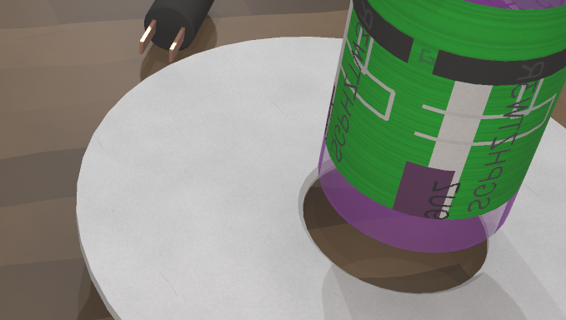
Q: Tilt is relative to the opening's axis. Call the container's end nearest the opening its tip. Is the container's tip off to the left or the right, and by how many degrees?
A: The right, 2°

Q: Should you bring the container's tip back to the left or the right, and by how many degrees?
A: The left, 2°

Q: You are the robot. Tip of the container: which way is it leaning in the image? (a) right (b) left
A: a

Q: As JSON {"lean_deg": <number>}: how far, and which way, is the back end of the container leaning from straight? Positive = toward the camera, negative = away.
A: {"lean_deg": 5}

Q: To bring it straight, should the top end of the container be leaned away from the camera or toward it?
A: Lean it 5 degrees away from the camera.

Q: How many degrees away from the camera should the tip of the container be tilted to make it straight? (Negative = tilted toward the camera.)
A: -5°

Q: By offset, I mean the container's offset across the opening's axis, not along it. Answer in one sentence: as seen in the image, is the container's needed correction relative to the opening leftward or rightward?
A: Its needed correction is leftward.
